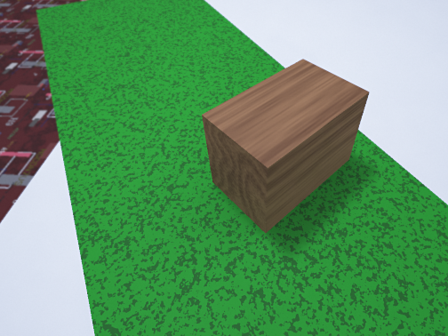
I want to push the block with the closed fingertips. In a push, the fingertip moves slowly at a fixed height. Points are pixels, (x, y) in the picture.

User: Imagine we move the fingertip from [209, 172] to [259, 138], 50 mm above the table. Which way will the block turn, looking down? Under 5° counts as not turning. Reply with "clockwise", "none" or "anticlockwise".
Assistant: none

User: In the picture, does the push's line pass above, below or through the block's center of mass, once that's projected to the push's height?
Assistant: Through it

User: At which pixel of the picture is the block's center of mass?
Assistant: [285, 140]
